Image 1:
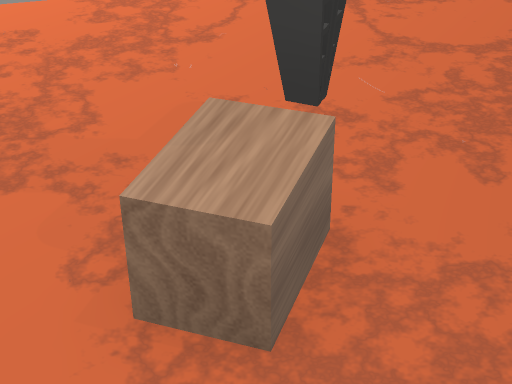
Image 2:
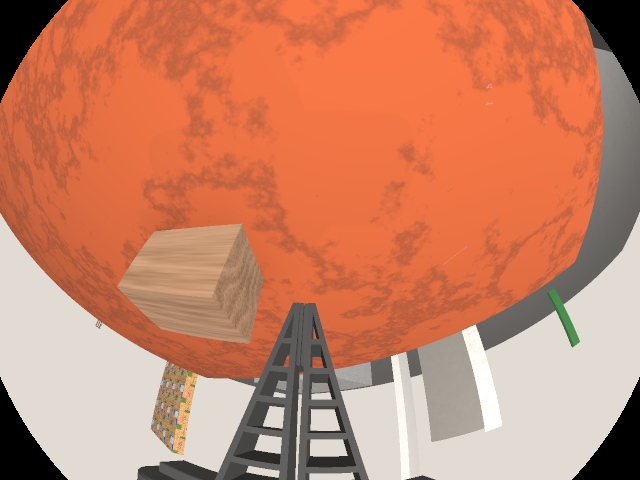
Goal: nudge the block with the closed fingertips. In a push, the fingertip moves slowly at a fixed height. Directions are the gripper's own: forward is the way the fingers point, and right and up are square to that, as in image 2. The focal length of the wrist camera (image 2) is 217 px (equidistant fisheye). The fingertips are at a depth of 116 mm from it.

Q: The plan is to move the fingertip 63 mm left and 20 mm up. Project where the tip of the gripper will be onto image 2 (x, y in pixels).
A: (191, 283)

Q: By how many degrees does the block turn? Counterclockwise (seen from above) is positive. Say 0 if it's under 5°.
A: 18

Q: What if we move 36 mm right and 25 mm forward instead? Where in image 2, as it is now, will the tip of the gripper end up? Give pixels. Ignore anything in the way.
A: (364, 276)

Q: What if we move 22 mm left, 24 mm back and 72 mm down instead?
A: (282, 377)

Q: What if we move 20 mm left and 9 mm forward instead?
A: (272, 295)

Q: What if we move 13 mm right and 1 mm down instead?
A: (328, 311)

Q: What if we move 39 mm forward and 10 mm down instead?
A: (309, 269)

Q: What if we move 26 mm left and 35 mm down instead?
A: (271, 333)

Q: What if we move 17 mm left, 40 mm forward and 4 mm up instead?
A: (283, 254)
